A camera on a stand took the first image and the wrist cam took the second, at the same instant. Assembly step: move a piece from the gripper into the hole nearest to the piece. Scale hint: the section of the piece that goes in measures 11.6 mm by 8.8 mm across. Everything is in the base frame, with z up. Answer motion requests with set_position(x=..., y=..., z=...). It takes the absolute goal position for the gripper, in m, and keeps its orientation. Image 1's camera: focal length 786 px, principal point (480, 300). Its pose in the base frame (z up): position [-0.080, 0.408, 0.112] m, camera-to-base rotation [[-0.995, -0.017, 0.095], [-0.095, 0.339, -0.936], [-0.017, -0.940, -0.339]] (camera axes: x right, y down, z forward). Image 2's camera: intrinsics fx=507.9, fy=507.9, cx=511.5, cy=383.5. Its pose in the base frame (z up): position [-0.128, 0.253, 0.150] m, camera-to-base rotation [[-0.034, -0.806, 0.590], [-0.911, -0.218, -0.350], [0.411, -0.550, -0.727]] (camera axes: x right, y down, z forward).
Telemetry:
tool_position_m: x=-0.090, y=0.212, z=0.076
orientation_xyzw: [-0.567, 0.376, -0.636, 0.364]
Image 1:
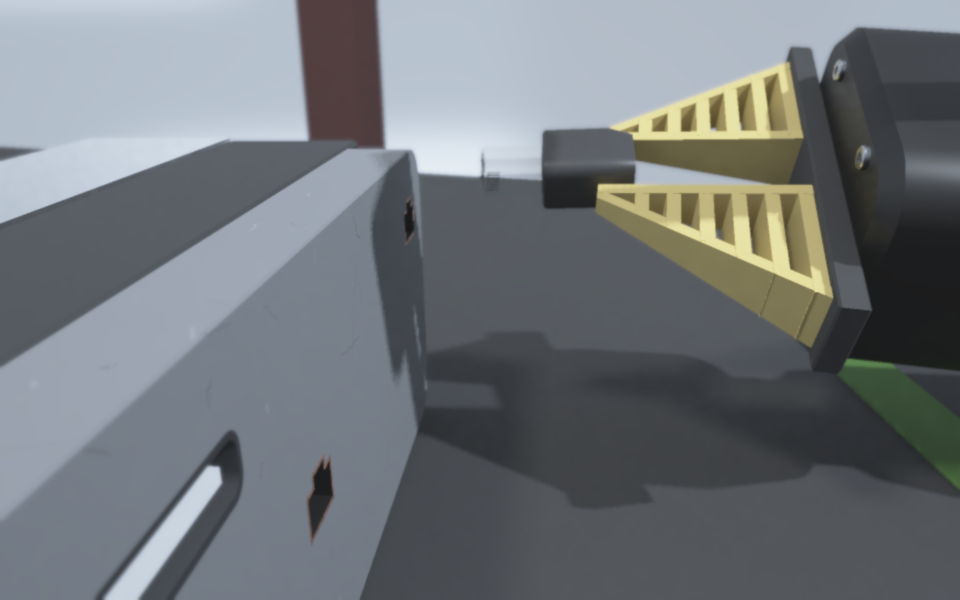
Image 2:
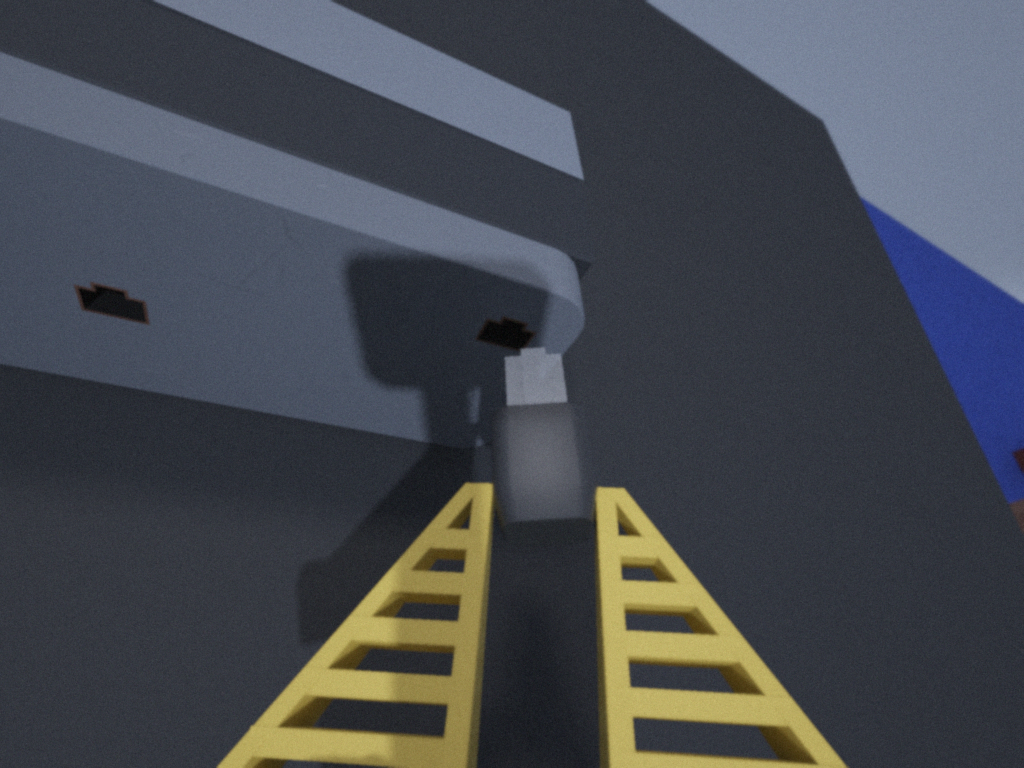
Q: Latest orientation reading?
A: [-0.567, 0.376, -0.636, 0.364]

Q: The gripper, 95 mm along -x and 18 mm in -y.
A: set_position(x=-0.185, y=0.194, z=0.076)
